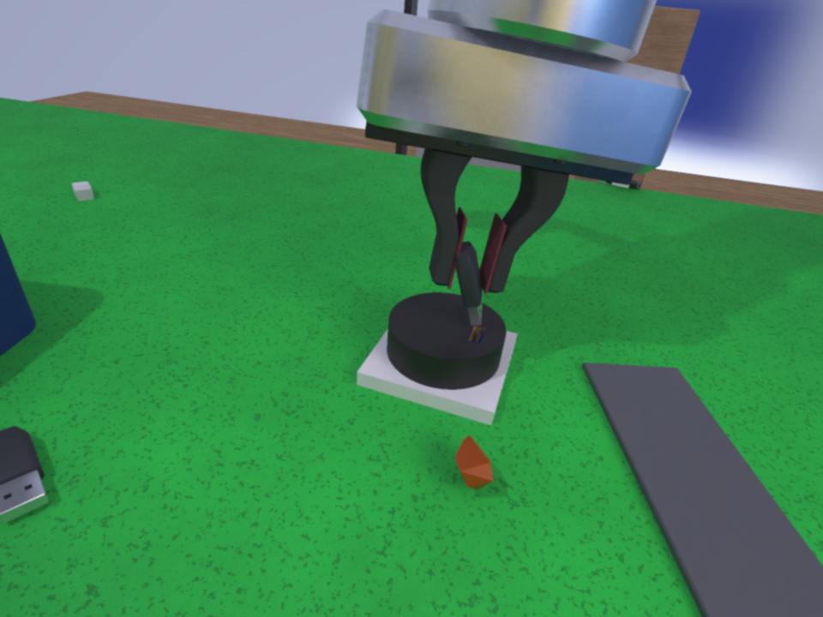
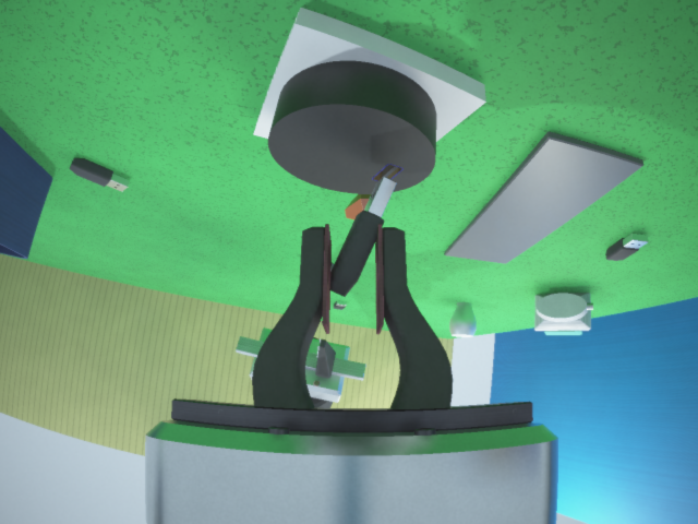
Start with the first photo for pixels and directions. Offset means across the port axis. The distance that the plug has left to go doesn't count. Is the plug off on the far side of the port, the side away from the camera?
Yes
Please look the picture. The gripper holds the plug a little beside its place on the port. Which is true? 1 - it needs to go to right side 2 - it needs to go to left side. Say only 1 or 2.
1
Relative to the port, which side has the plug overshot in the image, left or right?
Left
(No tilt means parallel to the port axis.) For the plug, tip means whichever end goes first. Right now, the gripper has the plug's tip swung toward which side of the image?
Right
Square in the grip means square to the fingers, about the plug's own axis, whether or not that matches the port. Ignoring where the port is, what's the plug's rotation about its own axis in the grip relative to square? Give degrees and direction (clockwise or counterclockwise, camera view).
9° clockwise
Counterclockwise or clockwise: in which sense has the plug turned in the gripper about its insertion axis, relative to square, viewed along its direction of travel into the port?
Clockwise
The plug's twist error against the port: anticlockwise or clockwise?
The twist error is anticlockwise.
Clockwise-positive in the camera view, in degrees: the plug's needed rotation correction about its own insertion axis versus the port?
11°
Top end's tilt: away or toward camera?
toward
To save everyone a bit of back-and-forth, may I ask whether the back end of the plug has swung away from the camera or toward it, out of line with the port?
Toward
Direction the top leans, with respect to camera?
Toward the camera.
